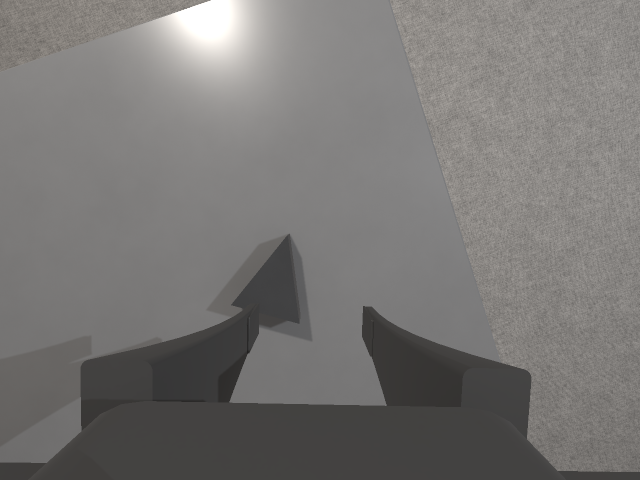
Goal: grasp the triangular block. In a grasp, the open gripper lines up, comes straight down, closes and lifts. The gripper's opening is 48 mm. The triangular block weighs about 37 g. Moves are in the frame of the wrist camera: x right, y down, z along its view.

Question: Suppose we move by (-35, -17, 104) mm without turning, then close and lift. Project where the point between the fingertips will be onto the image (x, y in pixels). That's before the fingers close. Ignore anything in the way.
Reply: (271, 265)

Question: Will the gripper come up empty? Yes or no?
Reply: No

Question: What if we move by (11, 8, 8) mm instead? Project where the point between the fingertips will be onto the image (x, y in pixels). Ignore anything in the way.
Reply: (333, 332)

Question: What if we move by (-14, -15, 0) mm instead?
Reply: (279, 288)

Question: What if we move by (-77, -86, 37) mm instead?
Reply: (181, 155)

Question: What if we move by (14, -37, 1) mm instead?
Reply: (340, 239)

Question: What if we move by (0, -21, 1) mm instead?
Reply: (311, 275)

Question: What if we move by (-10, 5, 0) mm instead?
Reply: (290, 331)

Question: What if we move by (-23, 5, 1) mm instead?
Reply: (262, 329)
